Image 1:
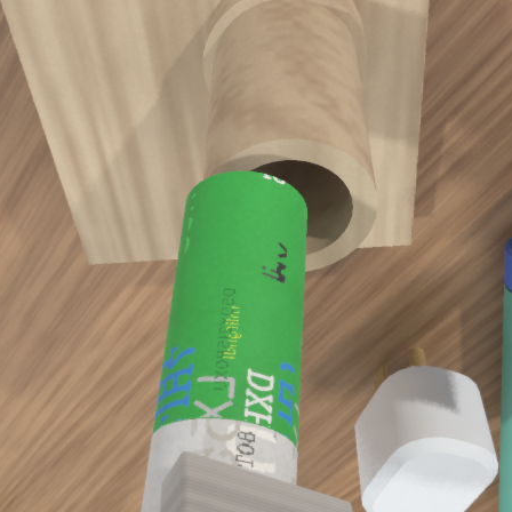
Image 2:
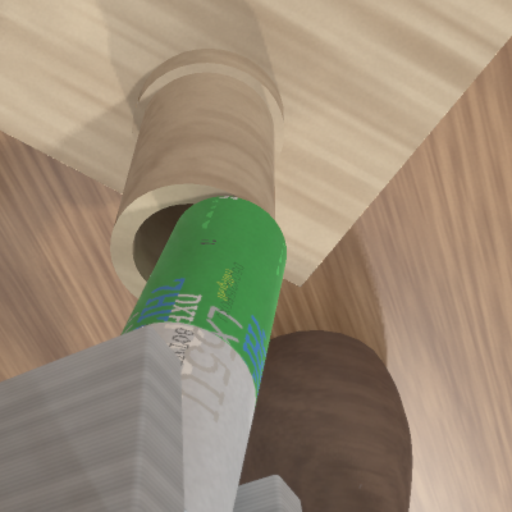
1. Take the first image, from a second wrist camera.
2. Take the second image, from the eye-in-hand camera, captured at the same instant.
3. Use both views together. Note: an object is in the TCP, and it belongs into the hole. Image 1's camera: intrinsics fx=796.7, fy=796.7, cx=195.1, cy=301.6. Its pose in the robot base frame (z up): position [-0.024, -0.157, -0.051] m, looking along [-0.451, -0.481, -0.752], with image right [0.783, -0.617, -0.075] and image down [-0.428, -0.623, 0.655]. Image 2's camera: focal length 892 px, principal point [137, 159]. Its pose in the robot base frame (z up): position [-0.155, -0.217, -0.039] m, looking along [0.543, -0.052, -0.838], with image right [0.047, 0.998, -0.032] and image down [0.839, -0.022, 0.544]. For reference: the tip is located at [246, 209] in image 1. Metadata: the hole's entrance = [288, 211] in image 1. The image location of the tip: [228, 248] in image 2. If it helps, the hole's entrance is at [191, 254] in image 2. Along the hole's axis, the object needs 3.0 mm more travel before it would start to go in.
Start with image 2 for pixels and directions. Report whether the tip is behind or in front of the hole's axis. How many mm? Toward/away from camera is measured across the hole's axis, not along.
4.1 mm in front
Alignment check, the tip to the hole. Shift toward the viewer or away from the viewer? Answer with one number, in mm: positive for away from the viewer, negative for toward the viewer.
4.1
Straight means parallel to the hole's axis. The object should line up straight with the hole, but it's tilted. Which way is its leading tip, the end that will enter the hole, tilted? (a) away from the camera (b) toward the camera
a
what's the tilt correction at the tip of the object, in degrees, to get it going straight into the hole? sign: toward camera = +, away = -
+8°
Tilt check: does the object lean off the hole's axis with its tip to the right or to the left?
right
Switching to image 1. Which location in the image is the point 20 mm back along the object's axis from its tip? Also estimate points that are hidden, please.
[235, 324]
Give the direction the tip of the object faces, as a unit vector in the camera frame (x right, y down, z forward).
[0.11, -0.84, 0.52]
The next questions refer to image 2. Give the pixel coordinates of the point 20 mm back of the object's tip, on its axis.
[206, 312]
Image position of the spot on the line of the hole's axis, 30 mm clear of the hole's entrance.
[175, 385]
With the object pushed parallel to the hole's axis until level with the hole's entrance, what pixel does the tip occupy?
[229, 237]
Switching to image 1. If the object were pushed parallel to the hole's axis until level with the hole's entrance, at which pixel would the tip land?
[246, 197]
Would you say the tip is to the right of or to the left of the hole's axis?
left
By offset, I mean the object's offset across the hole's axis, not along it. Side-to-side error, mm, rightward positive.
-6.4 mm
